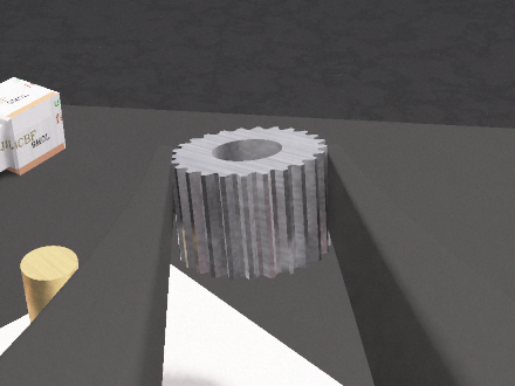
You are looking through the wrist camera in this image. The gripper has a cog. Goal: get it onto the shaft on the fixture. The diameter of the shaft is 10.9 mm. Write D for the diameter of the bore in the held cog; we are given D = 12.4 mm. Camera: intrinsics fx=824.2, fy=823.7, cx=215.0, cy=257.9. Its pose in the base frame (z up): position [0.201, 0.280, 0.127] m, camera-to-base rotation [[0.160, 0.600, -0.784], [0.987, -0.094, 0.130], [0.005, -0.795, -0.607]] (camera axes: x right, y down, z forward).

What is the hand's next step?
Tilt the cog's rear end 4° to the right and 13° toward the viewer, pivoting on its lower end. Shift the cog 39 mm to the left and 7 mm away from the viewer. Then slide it straight on.
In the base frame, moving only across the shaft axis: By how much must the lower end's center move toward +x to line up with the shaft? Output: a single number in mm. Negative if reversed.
-10
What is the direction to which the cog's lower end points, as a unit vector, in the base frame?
[0.23, 0.06, -0.97]
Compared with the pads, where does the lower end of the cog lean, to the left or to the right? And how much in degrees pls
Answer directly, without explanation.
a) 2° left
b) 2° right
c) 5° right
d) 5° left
c
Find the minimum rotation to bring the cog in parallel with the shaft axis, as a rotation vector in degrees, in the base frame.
[-4, 13, 0]
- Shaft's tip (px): (49, 262)
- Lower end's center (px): (254, 246)
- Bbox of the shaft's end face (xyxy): [20, 245, 77, 280]
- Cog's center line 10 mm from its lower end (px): (250, 195)
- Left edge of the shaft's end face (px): (20, 264)
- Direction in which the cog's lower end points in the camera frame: [0.09, 0.90, 0.42]
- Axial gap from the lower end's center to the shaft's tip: 7 mm
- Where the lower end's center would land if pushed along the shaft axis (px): (253, 275)
